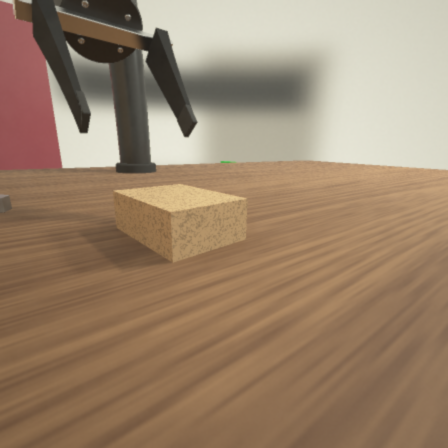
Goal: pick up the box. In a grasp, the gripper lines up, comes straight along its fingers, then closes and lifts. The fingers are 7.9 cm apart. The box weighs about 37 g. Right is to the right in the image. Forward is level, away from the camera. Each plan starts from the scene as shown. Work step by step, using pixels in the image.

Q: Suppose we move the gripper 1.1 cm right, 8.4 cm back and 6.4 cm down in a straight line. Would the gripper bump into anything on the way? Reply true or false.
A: Path of the gripper's tip: (144, 127) to (129, 244)
Height above the table: 7.6 cm to 1.2 cm
After 6.7 cm, a finger hits the box at (189, 192).
Answer: true

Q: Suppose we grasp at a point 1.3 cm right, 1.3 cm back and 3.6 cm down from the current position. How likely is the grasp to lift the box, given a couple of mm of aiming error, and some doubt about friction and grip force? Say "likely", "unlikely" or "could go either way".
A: Open fingertips: (106, 179) and (202, 173)
Their height above the table: 4.0 cm
Way in: clear.
Between the pads: nothing. They close 0.7 cm short of it.
Answer: unlikely

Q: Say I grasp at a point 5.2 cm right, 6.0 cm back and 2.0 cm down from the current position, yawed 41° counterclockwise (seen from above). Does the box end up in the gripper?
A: Open fingertips: (188, 163) and (218, 156)
Their height above the table: 5.6 cm
Way in: clear.
Between the pads: nothing. They close 2.8 cm short of it.
Answer: No.

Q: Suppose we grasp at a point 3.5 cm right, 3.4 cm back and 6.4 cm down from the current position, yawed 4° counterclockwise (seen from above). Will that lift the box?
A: Open fingertips: (133, 231) and (225, 211)
Their height above the table: 1.2 cm
Way in: clear.
The fingers overlap it by 3.0 cm from their tips.
Width at the pads: 5.9 cm
Once gripped, the pads press on it head-on.
Weight: about 37 g
Center of mass: (177, 214)
The pads can hold that.
Answer: Yes.

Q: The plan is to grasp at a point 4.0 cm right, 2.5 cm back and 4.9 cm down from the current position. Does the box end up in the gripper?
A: Open fingertips: (143, 204) and (234, 192)
Their height above the table: 2.7 cm
Way in: a finger hits the box at (130, 197).
Answer: No.

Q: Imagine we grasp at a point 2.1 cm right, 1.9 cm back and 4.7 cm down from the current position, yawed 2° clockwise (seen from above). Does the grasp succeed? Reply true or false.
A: Open fingertips: (115, 197) and (211, 187)
Their height above the table: 2.9 cm
Way in: clear.
The fingers overlap it by 0.7 cm from their tips.
Width at the pads: 6.0 cm
Once gripped, the pads press on it about 5° from head-on.
Weight: about 37 g
Center of mass: (177, 214)
The pads can hold that.
Answer: true

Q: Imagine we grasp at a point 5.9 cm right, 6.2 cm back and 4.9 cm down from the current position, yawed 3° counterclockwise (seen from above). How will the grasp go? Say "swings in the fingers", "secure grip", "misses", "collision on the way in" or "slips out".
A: Open fingertips: (160, 221) and (261, 200)
Their height above the table: 2.7 cm
Way in: clear.
The fingers overlap it by 1.0 cm from their tips.
Width at the pads: 5.9 cm
Once gripped, the pads press on it head-on.
Weight: about 37 g
Center of mass: (177, 214)
The pads can hold that.
Answer: secure grip

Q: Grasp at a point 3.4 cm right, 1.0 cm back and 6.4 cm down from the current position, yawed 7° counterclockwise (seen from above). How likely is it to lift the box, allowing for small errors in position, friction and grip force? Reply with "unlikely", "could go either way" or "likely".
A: Open fingertips: (145, 220) and (222, 203)
Their height above the table: 1.2 cm
Way in: a finger hits the box at (119, 192).
Answer: unlikely
